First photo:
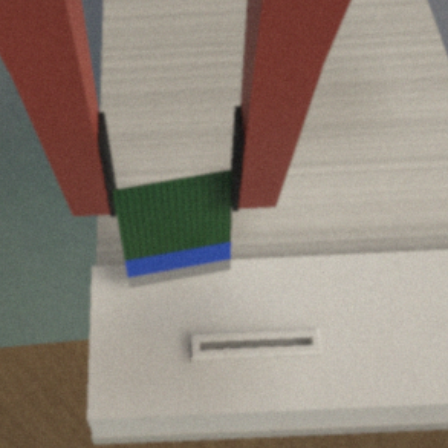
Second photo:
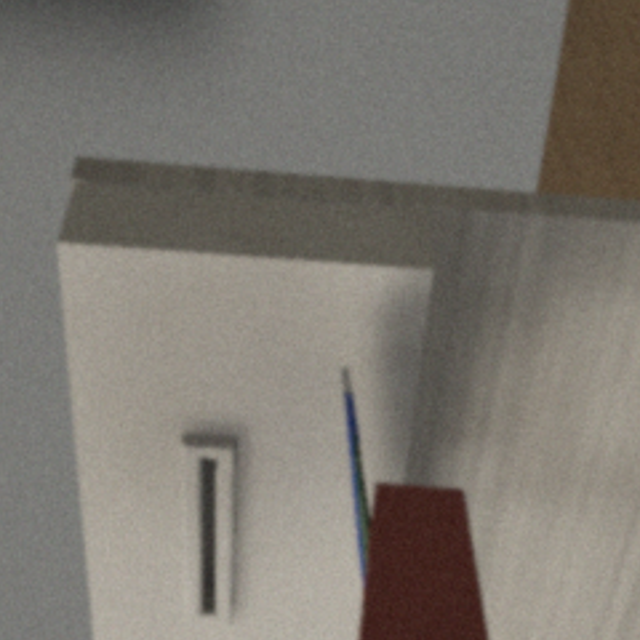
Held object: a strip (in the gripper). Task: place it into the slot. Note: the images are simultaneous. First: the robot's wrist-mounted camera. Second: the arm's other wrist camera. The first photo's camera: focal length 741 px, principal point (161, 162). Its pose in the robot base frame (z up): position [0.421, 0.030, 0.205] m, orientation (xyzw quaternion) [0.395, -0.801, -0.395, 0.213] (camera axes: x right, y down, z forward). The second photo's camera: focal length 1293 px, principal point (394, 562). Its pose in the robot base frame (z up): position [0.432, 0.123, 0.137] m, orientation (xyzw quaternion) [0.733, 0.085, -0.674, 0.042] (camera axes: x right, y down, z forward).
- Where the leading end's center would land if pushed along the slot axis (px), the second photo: (352, 443)
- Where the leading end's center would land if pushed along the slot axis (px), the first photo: (180, 282)
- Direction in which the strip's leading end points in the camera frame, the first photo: [0.06, 0.66, 0.75]
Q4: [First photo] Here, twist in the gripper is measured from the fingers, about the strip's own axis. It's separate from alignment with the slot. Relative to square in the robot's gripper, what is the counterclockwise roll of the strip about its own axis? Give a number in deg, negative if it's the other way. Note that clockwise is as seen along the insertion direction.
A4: 8
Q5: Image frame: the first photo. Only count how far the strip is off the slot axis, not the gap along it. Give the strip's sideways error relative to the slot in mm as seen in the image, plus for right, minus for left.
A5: -16.2 mm
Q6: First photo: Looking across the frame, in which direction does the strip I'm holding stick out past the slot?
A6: To the left.
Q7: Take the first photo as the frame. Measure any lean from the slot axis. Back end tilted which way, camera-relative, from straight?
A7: Away from the camera.
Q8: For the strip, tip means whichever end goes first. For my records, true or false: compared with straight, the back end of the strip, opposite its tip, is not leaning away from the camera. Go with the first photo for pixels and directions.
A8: False
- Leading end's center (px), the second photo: (352, 458)
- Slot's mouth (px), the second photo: (208, 541)
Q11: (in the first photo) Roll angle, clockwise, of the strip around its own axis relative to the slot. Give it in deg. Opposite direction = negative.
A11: -8
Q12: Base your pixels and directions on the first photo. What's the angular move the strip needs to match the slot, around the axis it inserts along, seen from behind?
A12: 8 degrees clockwise
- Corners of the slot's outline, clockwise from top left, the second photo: (200, 459), (216, 460), (215, 614), (201, 613)
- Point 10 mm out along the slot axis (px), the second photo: (201, 608)
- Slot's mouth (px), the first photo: (255, 342)
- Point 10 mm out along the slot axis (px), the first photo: (258, 322)
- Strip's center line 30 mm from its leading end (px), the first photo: (172, 187)
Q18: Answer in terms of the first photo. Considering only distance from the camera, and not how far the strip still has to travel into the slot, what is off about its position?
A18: It is too far from the camera
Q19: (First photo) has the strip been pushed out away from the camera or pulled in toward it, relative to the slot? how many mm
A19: pushed out away from the camera, 12.8 mm
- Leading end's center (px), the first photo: (180, 277)
